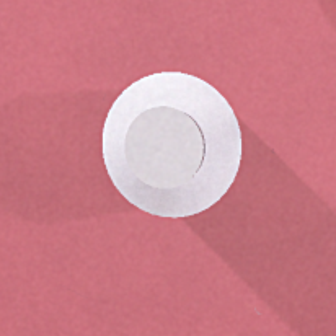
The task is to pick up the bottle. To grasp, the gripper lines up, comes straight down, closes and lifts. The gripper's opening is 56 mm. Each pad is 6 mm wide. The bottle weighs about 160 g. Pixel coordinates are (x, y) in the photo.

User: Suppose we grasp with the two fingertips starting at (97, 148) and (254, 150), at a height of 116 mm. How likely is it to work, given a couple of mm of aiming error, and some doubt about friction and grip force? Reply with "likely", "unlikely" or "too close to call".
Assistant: likely
